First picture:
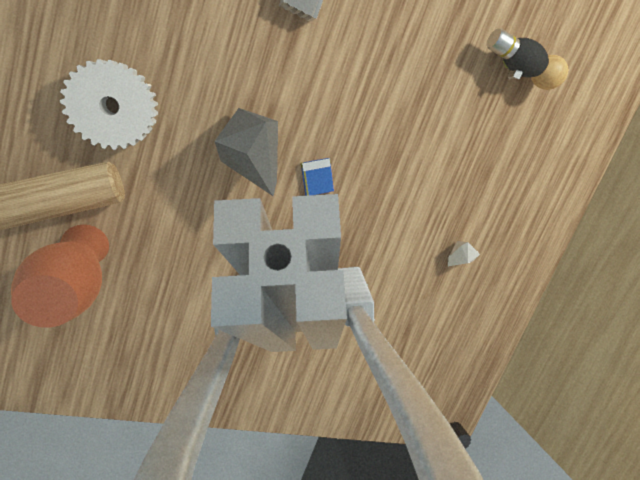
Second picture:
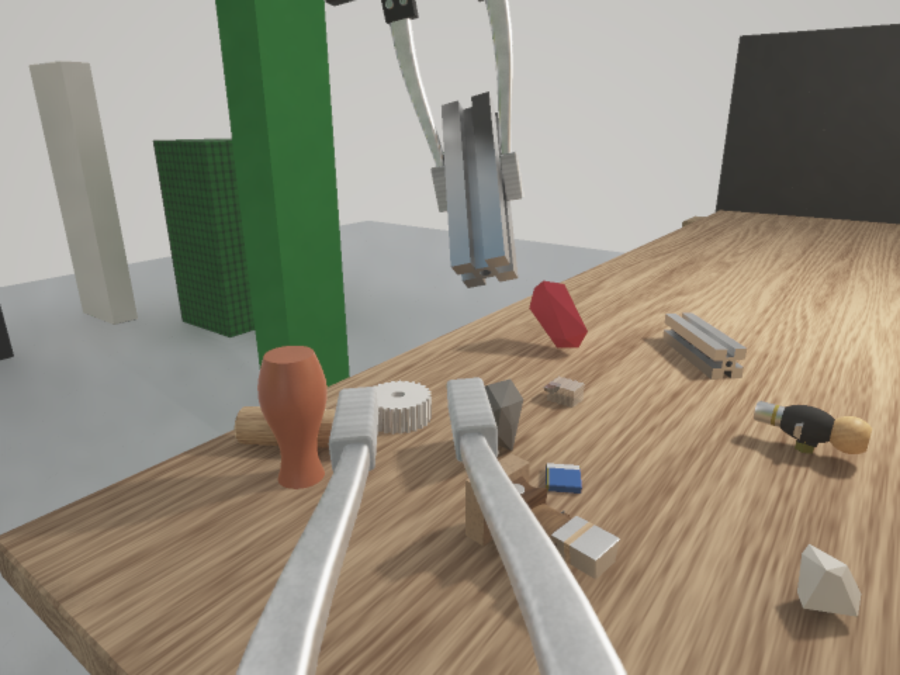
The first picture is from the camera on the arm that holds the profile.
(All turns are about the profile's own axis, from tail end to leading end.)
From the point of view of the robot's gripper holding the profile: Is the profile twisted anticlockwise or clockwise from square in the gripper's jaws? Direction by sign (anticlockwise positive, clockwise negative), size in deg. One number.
-2
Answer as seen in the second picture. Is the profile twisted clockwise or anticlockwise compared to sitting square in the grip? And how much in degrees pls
2° anticlockwise
